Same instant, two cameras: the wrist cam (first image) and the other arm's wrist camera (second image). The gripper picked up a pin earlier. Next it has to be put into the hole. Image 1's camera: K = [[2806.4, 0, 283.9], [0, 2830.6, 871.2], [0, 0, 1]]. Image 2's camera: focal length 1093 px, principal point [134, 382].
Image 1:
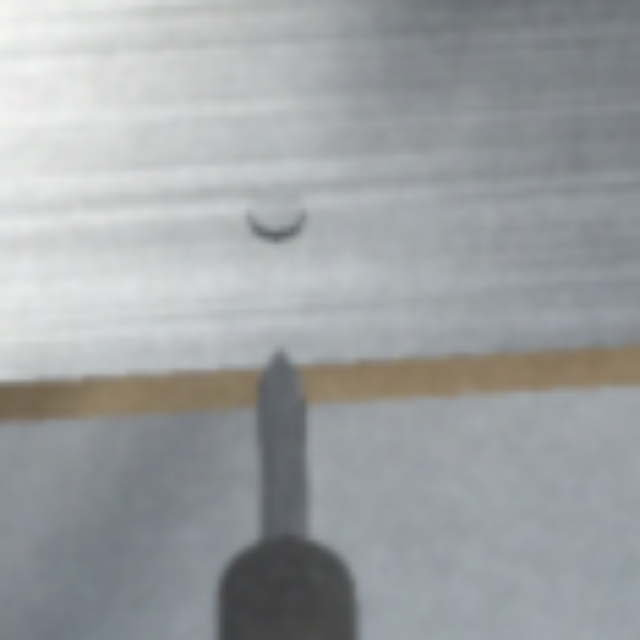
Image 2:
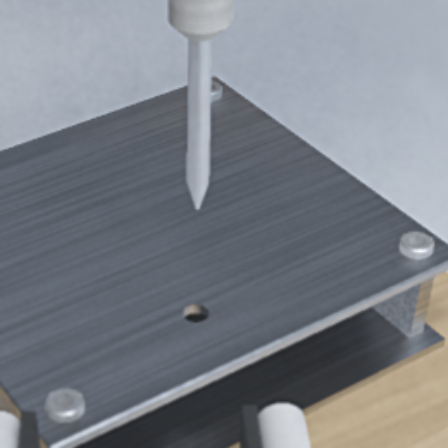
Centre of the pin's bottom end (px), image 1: [280, 351]
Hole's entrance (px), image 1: [276, 214]
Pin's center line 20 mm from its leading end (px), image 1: [284, 518]
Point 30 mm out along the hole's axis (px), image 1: [282, 435]
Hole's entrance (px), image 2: [195, 313]
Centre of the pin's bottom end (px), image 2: [197, 208]
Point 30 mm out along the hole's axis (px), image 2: [198, 143]
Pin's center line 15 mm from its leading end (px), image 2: [199, 113]
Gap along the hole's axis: 19 mm
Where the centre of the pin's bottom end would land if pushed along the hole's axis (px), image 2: [195, 313]
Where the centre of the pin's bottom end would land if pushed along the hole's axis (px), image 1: [276, 214]
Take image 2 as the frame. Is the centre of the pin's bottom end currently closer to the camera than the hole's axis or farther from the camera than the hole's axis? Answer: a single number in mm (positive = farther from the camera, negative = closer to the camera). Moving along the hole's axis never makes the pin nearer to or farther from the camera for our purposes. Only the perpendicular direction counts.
0
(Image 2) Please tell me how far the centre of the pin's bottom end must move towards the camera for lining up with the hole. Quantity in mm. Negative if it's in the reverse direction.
0
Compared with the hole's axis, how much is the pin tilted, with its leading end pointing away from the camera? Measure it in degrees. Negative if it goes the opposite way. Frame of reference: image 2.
0
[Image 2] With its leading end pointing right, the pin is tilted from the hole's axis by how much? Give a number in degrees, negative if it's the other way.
0
